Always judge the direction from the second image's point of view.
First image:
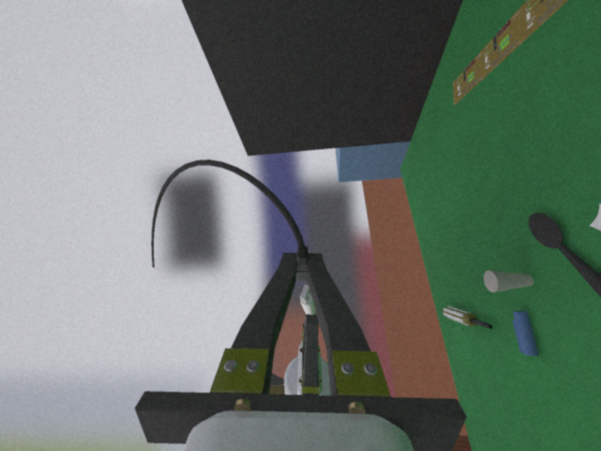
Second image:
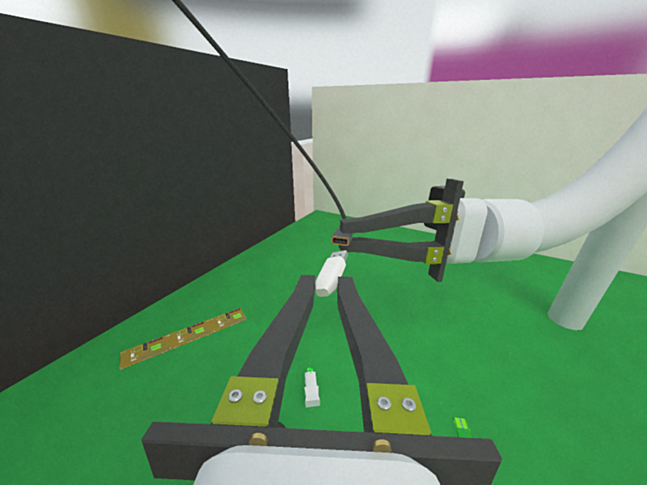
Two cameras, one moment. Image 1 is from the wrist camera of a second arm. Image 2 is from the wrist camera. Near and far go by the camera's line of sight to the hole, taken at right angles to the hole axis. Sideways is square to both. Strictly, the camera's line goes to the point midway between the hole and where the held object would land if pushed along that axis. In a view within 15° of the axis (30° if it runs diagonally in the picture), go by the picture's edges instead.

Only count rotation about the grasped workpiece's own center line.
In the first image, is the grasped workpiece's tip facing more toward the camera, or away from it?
Toward
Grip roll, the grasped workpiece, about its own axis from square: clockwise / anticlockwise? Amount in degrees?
Anticlockwise, 23.4°
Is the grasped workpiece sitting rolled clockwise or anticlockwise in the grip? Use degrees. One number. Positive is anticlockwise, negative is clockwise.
+23.4
